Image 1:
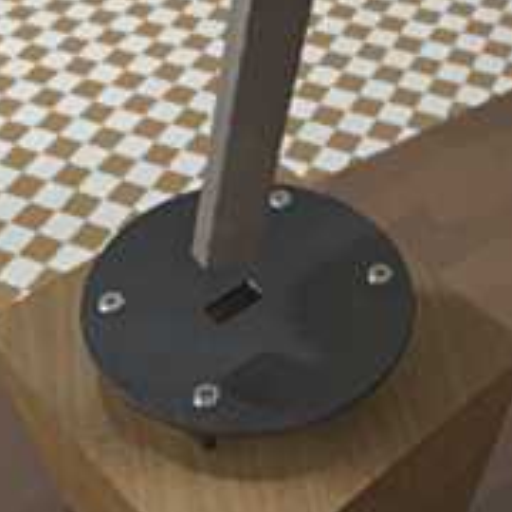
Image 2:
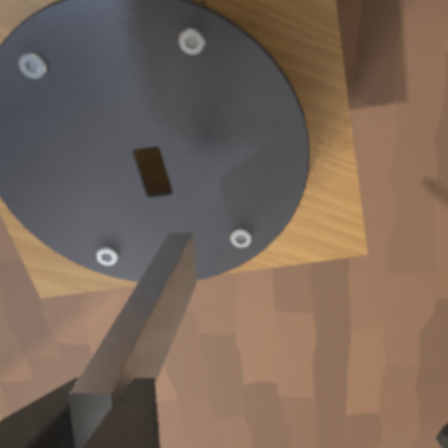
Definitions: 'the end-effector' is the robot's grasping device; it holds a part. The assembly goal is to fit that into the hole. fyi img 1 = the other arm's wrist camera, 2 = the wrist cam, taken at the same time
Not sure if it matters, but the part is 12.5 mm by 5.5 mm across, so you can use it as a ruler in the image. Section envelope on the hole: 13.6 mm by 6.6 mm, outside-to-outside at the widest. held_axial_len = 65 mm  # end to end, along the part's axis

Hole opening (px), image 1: (233, 302)
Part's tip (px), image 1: (225, 254)
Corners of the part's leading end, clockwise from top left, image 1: (190, 252), (244, 241), (258, 256), (204, 268)
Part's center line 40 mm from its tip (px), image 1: (262, 57)
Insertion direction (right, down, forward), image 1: [0.01, 0.59, 0.81]
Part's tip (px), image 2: (182, 259)
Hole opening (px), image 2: (153, 172)
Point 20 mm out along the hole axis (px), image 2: (138, 217)
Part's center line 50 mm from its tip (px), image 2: (123, 375)
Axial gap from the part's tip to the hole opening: 28 mm
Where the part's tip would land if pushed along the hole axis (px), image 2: (196, 193)
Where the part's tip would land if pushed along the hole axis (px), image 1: (233, 341)
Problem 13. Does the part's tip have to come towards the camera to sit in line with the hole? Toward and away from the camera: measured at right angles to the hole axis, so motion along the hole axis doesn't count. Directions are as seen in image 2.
Yes
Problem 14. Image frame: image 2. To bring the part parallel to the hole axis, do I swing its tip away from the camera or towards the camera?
Towards
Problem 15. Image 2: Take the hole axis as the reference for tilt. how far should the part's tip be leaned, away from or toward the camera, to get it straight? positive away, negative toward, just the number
-14.6°
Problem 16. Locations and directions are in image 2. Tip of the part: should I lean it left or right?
Left.
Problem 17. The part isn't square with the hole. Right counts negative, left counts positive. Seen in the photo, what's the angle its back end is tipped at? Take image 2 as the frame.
6.7°
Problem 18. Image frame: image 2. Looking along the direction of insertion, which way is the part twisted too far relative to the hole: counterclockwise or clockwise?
clockwise
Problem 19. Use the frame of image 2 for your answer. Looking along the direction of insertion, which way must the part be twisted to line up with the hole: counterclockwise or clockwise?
counterclockwise
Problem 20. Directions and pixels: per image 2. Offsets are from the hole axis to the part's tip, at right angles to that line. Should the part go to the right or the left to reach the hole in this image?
The left
